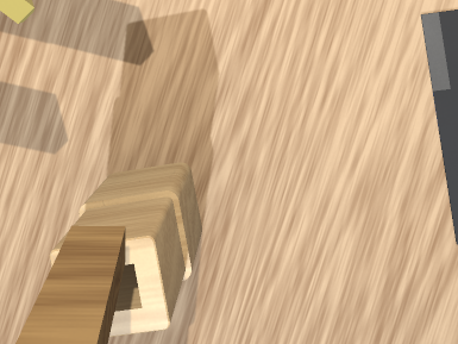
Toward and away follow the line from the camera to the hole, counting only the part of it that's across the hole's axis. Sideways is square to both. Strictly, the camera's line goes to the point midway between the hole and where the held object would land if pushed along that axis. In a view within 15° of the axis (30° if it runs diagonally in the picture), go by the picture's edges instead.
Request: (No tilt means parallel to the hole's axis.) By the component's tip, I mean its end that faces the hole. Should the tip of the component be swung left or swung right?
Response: It should be swung right.
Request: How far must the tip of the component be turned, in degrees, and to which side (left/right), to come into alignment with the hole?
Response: 7 degrees, right
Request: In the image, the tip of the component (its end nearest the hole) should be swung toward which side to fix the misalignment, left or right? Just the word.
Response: right
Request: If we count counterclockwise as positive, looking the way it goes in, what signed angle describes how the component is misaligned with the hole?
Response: -11°
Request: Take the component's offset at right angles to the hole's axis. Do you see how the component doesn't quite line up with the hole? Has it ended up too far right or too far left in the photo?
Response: It's ended up too far left.
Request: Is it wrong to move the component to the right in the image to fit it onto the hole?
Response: No
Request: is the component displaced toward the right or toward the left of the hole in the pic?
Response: toward the left
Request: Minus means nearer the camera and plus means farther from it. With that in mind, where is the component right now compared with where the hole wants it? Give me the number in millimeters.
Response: -14.2 mm
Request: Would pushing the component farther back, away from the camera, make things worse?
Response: No
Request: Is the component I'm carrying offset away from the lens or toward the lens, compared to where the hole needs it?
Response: It's offset toward the lens.
